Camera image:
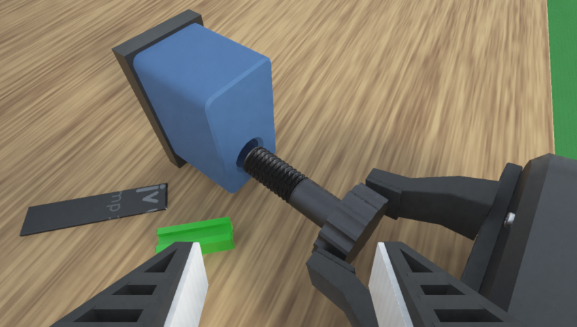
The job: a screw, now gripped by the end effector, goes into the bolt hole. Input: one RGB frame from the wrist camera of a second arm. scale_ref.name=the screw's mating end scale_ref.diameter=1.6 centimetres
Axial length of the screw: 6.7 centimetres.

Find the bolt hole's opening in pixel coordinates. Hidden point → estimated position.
(250, 155)

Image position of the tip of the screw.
(253, 158)

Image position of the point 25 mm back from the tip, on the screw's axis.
(289, 184)

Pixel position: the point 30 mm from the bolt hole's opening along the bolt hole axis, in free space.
(296, 185)

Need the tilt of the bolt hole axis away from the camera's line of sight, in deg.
62

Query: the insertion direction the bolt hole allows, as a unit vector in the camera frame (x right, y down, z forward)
[-0.79, -0.49, 0.36]

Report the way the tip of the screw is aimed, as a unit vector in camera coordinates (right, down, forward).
[-0.75, -0.51, 0.42]

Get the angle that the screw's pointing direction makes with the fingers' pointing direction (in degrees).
11

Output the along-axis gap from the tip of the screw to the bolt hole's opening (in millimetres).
1.9

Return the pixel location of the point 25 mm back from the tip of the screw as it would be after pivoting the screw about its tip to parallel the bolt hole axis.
(291, 183)

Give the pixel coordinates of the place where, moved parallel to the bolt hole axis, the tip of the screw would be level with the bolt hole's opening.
(250, 156)

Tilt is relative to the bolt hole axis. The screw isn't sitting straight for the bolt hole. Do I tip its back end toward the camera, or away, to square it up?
Away

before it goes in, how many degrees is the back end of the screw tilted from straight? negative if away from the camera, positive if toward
+3°

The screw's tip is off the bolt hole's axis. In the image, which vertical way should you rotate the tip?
Down
